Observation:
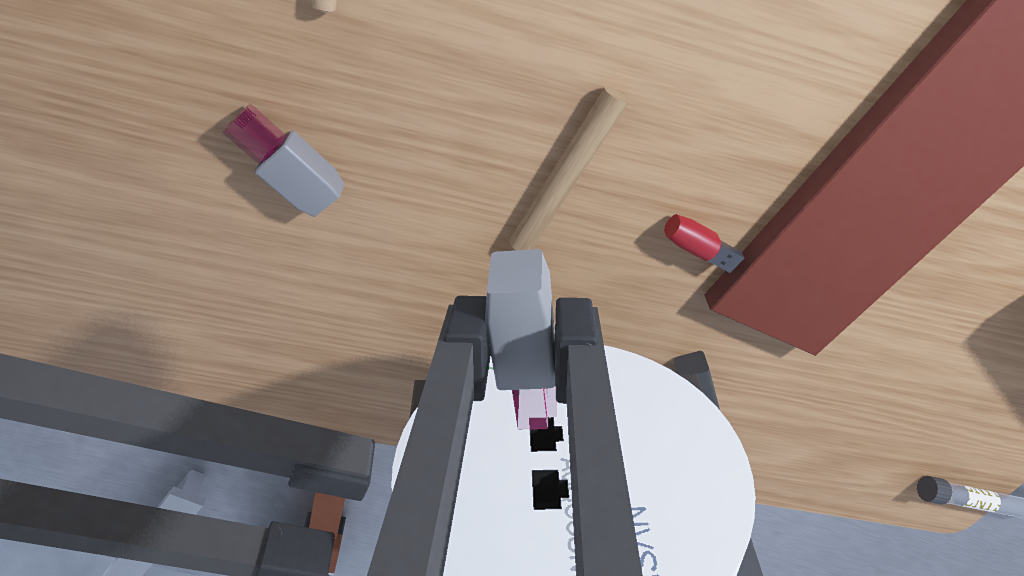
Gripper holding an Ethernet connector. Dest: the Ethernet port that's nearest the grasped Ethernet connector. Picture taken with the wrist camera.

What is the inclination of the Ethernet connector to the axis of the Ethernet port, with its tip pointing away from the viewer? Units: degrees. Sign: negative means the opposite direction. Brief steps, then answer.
If it were straight, the Ethernet connector would be seen about 42° from end-on
It's seen about 42° from end-on
Its tail end leans 42 - 42 = 0°
Final answer: 0
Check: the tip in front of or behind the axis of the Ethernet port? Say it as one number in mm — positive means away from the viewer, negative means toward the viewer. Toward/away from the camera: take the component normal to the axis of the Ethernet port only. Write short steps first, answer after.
Tip at [533, 410], Ethernet port at [546, 489]
Gap along the axis ≈ 33.1 mm
Pushed straight in, it lands at [532, 496]
Its miss has a component of 8.0 px toward the viewer
Scale that way ≈ 3.29 px/mm
Offset = 8.0 / 3.29 = 2.4 mm
Final answer: -2.4
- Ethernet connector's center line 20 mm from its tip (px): [524, 346]
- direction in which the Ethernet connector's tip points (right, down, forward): [0.10, 0.78, 0.62]
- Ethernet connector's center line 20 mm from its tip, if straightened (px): [533, 345]
